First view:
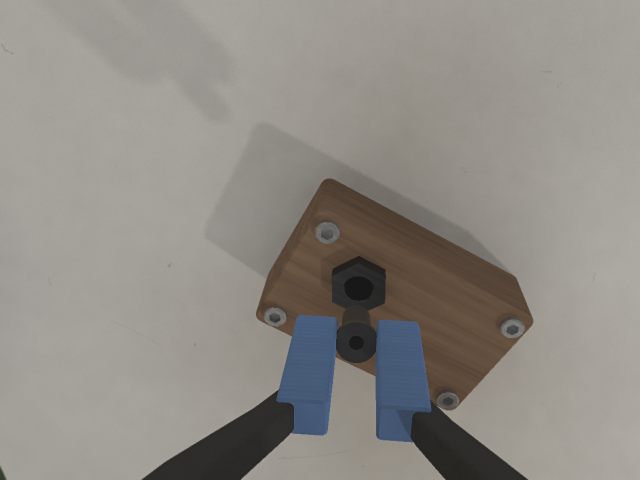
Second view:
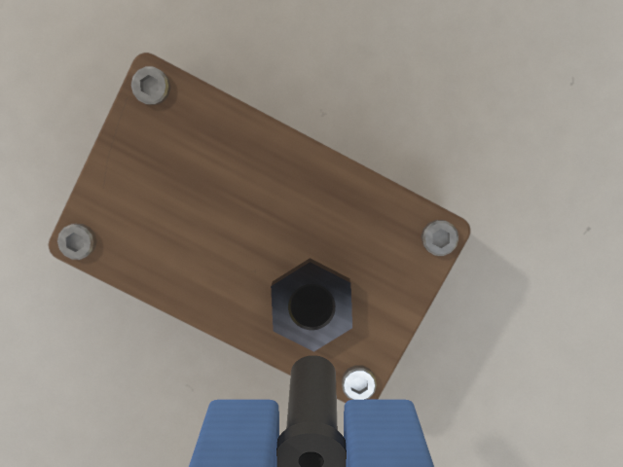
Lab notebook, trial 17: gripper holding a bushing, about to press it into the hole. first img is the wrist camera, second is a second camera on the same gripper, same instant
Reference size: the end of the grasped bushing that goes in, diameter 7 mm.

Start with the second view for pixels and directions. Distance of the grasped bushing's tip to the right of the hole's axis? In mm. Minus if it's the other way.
0
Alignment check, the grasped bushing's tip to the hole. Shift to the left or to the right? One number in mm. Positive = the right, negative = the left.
0
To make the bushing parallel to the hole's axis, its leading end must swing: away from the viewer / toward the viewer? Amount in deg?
Away, 18 degrees
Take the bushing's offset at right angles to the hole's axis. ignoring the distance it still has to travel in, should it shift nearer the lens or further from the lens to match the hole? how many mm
nearer the lens, 5 mm
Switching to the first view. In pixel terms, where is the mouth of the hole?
(358, 289)
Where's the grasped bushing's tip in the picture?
(356, 318)
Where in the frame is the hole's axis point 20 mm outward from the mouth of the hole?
(356, 332)
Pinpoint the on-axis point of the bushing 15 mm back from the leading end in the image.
(356, 339)
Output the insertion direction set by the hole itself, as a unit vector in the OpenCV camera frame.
[0.09, -0.47, 0.88]
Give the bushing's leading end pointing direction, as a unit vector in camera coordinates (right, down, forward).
[0.06, -0.18, 0.98]
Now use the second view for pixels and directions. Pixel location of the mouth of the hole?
(311, 307)
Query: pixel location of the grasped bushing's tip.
(313, 373)
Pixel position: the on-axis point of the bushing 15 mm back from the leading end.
(311, 447)
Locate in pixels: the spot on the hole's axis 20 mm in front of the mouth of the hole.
(311, 339)
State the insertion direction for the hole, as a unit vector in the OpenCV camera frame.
[0.00, -0.13, 0.99]
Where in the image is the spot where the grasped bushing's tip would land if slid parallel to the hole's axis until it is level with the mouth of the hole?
(312, 333)
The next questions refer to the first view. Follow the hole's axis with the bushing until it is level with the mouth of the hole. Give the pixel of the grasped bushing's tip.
(358, 274)
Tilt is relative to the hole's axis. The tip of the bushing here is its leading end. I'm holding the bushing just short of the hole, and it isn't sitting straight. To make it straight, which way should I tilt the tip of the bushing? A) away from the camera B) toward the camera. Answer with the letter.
B
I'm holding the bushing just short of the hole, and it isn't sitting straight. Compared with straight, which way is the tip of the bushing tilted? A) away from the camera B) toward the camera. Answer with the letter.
A
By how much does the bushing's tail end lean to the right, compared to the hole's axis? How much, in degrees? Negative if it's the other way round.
1
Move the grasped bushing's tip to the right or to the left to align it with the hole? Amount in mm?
0 mm
